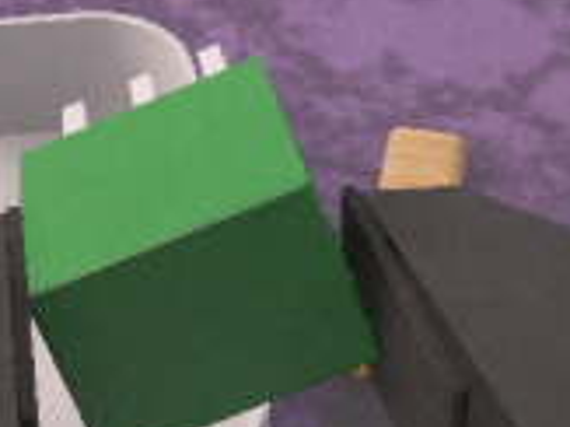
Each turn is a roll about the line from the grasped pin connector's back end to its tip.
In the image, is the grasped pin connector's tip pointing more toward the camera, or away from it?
away
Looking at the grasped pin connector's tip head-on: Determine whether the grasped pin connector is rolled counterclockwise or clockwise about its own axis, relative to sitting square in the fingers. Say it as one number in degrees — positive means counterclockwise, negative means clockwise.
-21
